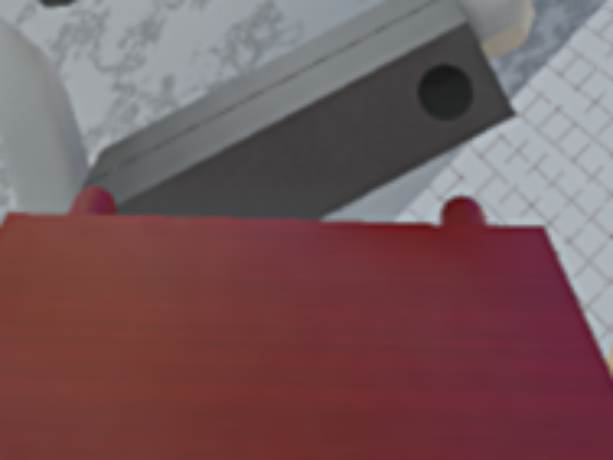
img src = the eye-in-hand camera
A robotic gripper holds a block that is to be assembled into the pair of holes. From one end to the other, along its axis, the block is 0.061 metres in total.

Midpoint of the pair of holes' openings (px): (287, 175)
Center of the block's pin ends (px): (277, 210)
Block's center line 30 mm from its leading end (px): (265, 408)
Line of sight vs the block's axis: 22°
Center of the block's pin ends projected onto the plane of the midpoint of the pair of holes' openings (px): (277, 199)
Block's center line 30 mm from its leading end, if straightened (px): (270, 391)
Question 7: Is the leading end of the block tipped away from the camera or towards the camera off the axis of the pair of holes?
Towards
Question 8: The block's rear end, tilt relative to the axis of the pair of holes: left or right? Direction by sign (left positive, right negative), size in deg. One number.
1
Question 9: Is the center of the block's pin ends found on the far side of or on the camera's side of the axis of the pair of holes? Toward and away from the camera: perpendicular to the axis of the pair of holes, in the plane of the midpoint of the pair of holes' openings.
Far side
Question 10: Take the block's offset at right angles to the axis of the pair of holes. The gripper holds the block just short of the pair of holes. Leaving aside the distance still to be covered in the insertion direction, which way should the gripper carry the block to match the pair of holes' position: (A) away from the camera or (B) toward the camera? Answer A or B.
B
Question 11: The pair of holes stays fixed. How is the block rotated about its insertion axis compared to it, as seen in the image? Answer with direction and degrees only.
clockwise 28 degrees
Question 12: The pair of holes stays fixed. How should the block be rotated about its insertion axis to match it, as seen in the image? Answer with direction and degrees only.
counterclockwise 28 degrees
